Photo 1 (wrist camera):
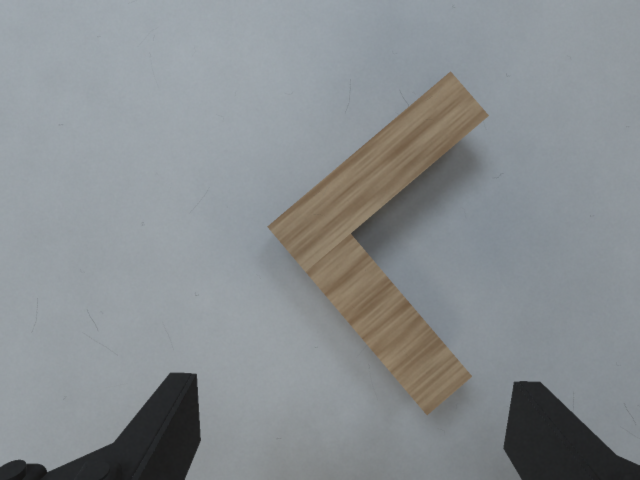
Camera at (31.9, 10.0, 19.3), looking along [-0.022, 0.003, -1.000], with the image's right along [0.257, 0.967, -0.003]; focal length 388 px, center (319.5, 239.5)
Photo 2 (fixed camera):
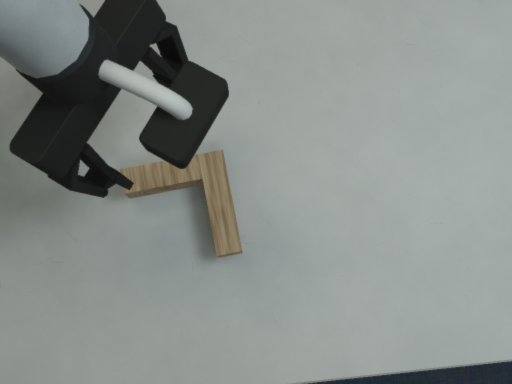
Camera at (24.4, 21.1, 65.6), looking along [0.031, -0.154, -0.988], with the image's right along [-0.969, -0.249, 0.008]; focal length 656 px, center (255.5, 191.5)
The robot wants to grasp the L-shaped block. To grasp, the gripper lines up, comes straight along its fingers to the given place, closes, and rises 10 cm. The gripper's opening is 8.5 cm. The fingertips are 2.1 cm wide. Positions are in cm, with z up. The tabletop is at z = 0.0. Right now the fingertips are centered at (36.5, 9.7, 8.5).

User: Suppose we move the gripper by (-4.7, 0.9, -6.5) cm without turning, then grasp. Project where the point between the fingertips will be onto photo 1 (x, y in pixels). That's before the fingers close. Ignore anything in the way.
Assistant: (334, 241)

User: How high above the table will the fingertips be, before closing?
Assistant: 2.0 cm

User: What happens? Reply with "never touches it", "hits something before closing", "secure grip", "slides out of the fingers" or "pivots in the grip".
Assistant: secure grip

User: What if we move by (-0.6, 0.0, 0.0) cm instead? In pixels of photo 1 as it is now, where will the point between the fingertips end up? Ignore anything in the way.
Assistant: (347, 390)

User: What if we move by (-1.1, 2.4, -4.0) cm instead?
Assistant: (399, 323)
